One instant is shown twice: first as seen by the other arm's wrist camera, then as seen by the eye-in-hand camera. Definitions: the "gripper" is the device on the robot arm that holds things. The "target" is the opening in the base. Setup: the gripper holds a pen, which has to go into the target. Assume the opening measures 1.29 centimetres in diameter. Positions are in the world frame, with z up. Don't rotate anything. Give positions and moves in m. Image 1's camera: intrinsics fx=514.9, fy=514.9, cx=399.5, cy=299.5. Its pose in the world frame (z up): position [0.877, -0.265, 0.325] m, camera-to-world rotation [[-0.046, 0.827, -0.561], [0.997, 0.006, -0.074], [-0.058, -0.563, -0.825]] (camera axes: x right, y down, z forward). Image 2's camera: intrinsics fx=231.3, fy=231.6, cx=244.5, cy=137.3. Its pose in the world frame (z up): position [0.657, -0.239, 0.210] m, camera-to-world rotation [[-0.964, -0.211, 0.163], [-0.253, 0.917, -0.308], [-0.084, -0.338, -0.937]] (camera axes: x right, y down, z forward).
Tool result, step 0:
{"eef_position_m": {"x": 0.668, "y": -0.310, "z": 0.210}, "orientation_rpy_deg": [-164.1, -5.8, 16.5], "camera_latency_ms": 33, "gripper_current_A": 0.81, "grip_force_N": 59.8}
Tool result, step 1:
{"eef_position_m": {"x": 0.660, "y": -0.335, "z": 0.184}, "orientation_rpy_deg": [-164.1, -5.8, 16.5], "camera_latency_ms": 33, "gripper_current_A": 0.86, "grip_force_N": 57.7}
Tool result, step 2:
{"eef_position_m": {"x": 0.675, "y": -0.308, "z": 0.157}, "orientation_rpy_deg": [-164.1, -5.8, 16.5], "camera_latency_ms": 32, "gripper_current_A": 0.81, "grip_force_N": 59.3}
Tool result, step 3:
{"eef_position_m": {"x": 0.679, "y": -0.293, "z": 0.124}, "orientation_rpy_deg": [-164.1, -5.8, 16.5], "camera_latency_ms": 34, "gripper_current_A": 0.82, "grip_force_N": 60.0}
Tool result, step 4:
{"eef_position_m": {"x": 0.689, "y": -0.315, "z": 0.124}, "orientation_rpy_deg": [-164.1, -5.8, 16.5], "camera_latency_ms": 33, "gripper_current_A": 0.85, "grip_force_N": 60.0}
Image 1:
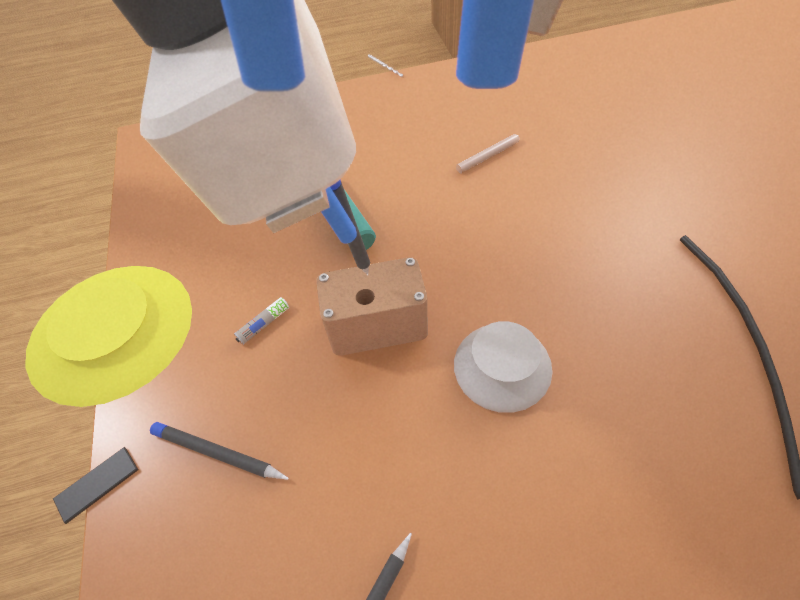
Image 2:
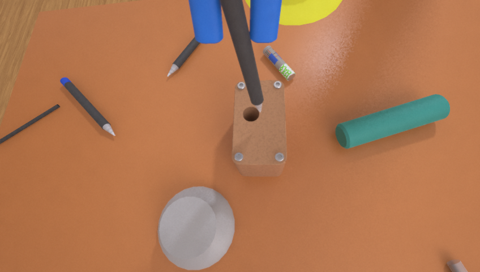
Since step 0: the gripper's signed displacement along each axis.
{"x": 0.021, "y": -0.005, "z": -0.086}
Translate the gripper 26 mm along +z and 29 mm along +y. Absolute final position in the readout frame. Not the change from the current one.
{"x": 0.689, "y": -0.286, "z": 0.150}
